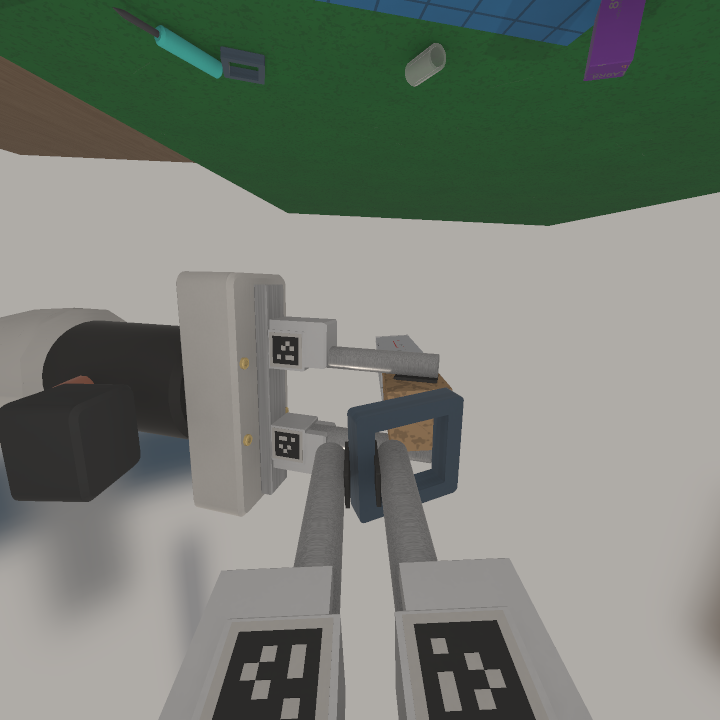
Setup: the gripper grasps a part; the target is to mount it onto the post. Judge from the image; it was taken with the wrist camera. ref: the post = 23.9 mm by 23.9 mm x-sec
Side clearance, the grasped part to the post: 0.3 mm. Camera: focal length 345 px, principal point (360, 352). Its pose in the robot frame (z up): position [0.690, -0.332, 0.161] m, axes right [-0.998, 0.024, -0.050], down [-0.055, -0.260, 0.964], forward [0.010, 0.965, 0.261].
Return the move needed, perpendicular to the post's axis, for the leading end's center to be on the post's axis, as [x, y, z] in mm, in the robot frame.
[-9.6, 0.1, -1.2]
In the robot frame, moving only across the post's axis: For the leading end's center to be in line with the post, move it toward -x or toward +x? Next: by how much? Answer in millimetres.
-x, 10 mm
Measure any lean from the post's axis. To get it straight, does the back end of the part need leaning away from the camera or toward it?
Toward the camera
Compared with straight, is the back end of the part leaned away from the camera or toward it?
Away from the camera
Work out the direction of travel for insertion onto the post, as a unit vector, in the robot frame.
[0.00, 1.00, 0.08]
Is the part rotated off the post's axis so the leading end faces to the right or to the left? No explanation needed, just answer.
Left
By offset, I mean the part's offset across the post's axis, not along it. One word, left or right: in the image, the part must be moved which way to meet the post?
right
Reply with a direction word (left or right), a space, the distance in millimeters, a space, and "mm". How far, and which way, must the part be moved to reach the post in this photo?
right 9 mm
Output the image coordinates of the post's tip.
(420, 421)
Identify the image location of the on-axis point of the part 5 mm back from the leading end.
(408, 454)
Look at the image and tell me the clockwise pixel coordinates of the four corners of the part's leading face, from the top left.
(346, 407), (448, 386), (443, 477), (350, 507)
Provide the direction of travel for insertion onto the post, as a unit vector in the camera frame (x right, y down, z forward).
[0.02, -0.18, 0.98]
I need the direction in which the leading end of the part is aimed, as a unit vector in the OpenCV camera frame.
[-0.38, -0.28, 0.88]
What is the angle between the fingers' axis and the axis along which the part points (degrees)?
21.5 degrees
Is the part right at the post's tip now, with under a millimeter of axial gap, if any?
No
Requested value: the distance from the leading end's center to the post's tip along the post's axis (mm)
20 mm
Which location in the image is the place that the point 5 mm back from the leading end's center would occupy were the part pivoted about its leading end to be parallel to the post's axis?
(401, 453)
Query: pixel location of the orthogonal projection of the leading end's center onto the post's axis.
(430, 444)
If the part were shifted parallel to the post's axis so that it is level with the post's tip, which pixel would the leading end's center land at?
(395, 422)
